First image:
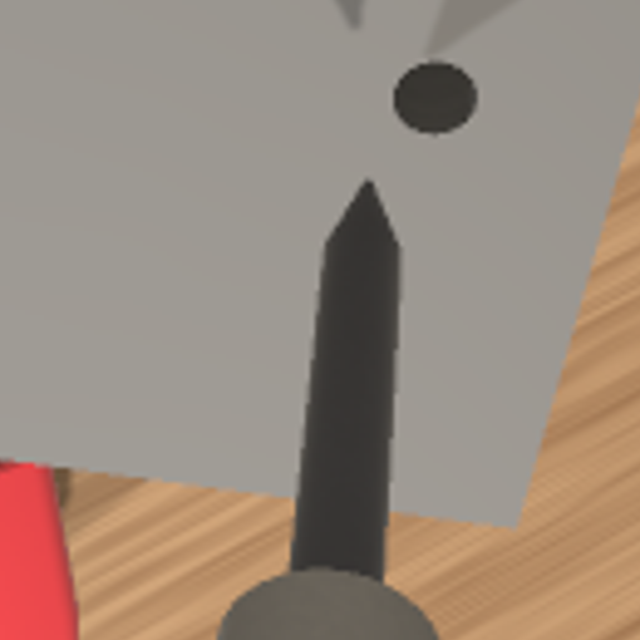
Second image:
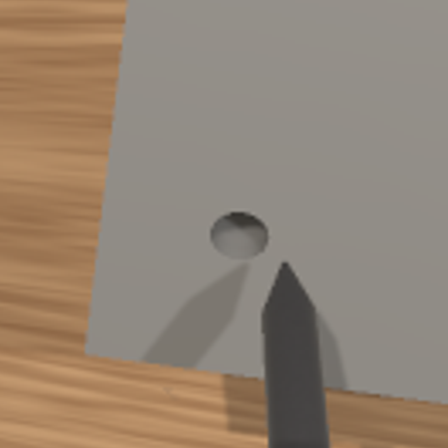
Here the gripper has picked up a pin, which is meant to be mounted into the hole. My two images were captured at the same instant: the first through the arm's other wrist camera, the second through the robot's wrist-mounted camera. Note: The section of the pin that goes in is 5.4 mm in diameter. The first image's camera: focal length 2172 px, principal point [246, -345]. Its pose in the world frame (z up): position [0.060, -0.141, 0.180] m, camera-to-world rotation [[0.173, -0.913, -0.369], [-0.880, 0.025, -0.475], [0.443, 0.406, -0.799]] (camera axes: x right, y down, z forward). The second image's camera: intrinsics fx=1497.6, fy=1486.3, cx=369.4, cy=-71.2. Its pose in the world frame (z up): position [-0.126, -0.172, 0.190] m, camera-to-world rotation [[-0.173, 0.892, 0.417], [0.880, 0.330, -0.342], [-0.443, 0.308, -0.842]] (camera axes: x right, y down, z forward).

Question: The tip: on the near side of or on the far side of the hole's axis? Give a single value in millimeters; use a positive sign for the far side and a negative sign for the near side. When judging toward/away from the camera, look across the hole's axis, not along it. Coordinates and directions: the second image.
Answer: -2.8
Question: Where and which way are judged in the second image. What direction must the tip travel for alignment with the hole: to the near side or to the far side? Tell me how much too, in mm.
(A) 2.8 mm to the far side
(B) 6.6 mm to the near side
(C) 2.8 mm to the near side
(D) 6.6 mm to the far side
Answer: A
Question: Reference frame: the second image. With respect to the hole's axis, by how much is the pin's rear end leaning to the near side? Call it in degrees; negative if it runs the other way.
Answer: 1
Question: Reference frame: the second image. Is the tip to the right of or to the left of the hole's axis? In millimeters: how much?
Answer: 5.0 mm right
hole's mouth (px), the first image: [435, 98]
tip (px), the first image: [368, 184]
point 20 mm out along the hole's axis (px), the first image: [461, 271]
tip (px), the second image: [284, 264]
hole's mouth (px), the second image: [239, 236]
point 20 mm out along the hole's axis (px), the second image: [222, 363]
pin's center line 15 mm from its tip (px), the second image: [292, 364]
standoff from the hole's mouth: 7.6 mm
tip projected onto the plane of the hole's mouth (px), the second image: [288, 220]
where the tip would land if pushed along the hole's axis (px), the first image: [362, 123]
